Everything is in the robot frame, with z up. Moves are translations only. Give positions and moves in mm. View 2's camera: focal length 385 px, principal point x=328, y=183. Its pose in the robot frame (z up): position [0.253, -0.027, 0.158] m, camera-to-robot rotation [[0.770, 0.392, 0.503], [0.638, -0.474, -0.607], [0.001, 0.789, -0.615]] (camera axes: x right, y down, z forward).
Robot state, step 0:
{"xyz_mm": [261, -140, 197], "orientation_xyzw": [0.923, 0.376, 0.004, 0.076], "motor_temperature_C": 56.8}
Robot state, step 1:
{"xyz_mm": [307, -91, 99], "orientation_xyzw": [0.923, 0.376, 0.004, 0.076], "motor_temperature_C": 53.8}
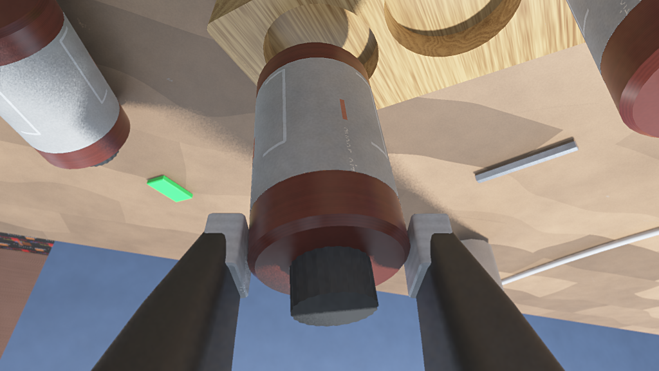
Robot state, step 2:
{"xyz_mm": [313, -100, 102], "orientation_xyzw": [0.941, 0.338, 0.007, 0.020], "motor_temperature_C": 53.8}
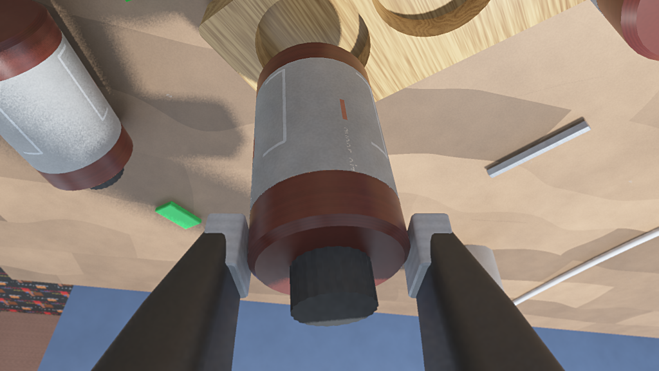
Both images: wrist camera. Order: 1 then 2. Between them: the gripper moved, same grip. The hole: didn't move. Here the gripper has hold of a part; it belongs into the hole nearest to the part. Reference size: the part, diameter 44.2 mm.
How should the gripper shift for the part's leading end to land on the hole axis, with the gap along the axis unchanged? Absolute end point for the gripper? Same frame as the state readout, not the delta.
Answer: [309, -96, 102]
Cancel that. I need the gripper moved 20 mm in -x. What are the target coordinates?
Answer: [293, -100, 102]
